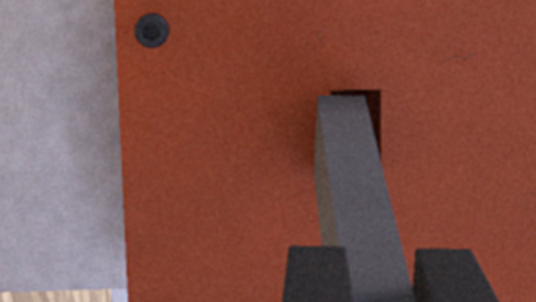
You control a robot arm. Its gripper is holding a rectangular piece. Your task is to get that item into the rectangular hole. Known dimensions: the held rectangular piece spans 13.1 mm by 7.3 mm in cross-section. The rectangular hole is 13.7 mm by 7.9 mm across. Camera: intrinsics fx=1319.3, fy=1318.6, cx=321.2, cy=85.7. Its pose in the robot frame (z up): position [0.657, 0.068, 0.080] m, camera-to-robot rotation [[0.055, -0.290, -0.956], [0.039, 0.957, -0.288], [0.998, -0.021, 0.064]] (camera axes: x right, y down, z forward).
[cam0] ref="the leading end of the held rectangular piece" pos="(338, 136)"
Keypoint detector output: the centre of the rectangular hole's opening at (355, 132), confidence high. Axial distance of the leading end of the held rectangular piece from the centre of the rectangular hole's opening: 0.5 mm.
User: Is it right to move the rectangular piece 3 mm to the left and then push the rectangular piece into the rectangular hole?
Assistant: No. That move goes the wrong way. Tilt the rectangular piece's tail end 2 degrees toward the viewer, pivoting on its tip. Turn it 3 degrees anticlockwise, as seen from its tail end. Move the rectangular piece 3 mm to the right. Then slide it straight in.
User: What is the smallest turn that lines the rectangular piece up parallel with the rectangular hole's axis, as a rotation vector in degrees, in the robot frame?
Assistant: [1, -1, -3]
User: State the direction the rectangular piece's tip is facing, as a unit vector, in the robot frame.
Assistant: [-0.82, -0.57, 0.02]
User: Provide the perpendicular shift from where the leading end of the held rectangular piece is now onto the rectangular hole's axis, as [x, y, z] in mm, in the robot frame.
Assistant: [0.2, -0.3, 2.6]
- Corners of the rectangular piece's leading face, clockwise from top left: (317, 95), (364, 96), (360, 175), (313, 174)
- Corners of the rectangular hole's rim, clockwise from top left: (330, 90), (381, 89), (380, 173), (330, 174)
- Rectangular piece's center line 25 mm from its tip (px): (349, 198)
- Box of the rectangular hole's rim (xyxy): [330, 89, 381, 174]
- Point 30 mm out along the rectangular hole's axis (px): (376, 198)
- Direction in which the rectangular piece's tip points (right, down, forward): [-0.05, -0.31, 0.95]
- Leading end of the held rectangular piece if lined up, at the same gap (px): (355, 133)
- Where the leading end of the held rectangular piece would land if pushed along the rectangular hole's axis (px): (338, 134)
